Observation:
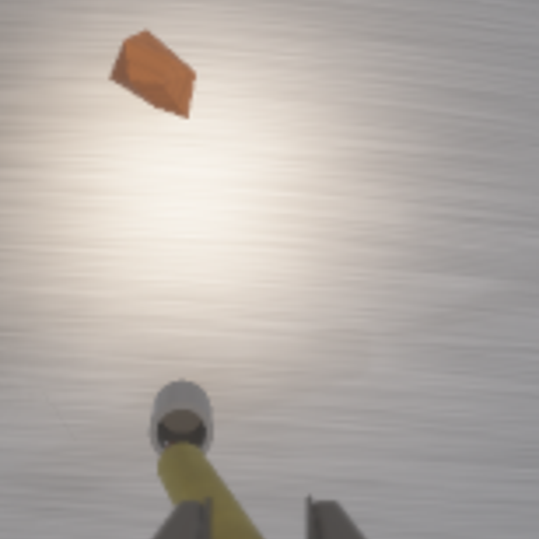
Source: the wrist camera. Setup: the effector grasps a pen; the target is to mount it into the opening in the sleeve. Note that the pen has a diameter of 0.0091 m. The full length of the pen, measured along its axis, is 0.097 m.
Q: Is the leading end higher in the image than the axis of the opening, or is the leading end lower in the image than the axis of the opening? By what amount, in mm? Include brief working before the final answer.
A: Leading end at (168, 444), opening at (181, 433)
Gap along the axis ≈ 7.9 mm
Pushed straight in, it lands at (168, 435)
Its miss has a component of 1.9 px down in the image
Scale that way ≈ 4.85 px/mm
Offset = 1.9 / 4.85 = 0.4 mm
So: lower, 0.4 mm
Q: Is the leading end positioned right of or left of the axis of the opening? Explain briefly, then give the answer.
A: Leading end at (168, 444), opening at (181, 433)
Gap along the axis ≈ 7.9 mm
Pushed straight in, it lands at (168, 435)
Its miss has a component of 12.6 px left
Scale that way ≈ 4.97 px/mm
Offset = 12.6 / 4.97 = 2.5 mm
So: left
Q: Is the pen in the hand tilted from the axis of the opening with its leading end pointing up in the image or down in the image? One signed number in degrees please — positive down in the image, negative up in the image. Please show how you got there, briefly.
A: Leading end at (168, 444)
50 mm back along its center line: (212, 518)
If it were straight, that would be at (163, 520)
The difference has a component of 0.3 px up in the image
At about 6.33 px/mm, that's 0.3 / 6.33 = 0.0 mm
Its rear end leans asin(0.0 / 50) = 0° that way
So: 0
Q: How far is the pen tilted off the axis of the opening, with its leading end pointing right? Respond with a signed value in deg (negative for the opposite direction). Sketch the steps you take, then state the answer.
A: Leading end at (168, 444)
50 mm back along its center line: (212, 518)
If it were straight, that would be at (163, 520)
The difference has a component of 49.2 px right
At about 6.62 px/mm, that's 49.2 / 6.62 = 7.4 mm
Its rear end leans asin(7.4 / 50) = 9° that way, so its leading end points left
So: -9
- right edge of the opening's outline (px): (206, 433)
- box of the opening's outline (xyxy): [156, 408, 206, 457]
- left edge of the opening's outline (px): (156, 433)
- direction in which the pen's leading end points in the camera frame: [-0.20, -0.26, 0.94]
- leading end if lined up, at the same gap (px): (181, 442)
